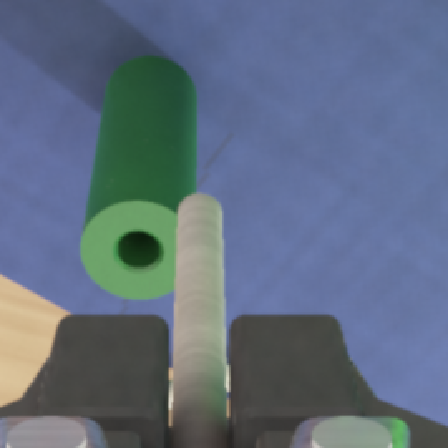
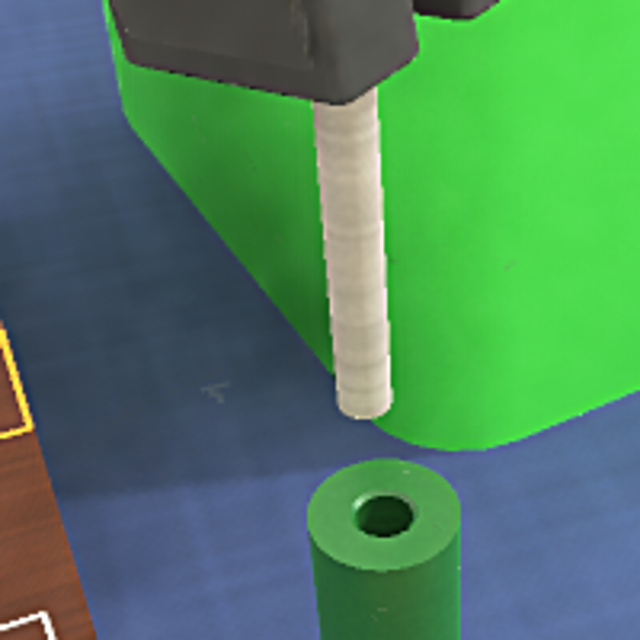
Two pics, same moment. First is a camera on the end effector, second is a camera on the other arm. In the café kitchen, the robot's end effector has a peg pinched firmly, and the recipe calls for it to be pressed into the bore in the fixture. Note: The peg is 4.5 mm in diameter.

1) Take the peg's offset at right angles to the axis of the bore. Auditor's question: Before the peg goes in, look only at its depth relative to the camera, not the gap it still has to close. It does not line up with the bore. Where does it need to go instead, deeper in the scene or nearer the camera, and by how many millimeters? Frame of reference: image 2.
Nearer the camera, 9.5 mm
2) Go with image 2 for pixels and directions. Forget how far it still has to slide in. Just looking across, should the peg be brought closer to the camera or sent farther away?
closer
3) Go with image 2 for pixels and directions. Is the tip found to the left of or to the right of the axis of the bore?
left
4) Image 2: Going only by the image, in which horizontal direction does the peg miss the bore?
Leftward
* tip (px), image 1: [199, 211]
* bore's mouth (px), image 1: [138, 251]
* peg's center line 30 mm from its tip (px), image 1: [199, 400]
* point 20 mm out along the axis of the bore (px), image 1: [128, 365]
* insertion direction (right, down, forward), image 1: [0.00, -0.59, 0.81]
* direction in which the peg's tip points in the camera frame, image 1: [0.00, -0.59, 0.81]
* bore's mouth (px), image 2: [384, 512]
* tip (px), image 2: [364, 403]
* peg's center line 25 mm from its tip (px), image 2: [347, 138]
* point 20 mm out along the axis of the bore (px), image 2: [372, 317]
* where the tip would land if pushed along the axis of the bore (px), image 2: [366, 433]
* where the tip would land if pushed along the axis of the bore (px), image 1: [199, 195]
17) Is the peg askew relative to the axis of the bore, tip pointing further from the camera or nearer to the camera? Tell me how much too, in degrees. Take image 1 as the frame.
0 degrees
